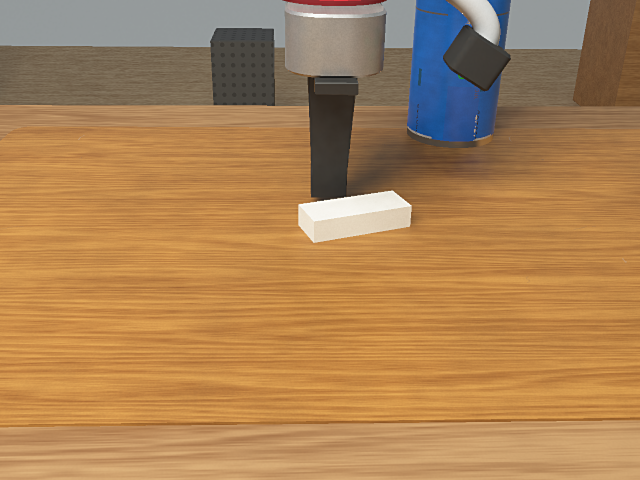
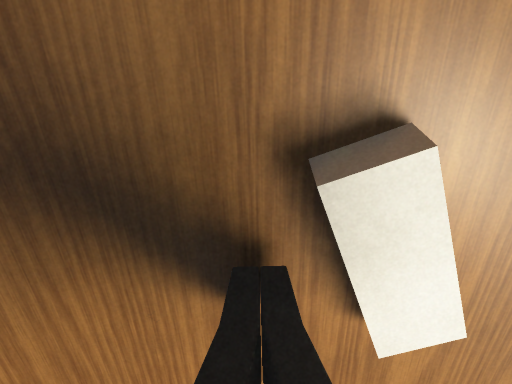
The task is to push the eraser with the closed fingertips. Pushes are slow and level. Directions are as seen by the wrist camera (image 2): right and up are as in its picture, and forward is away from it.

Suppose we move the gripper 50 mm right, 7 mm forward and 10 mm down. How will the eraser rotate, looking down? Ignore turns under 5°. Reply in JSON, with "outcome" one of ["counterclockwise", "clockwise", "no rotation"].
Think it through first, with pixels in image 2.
The push goes from (260, 296) to (436, 326).
In image 2, it goes mostly right.
The center of mass is at (393, 254).
The push's line passes below the center of mass.
Pushing right, below the center of mass, turns it counterclockwise.
Answer: {"outcome": "counterclockwise"}
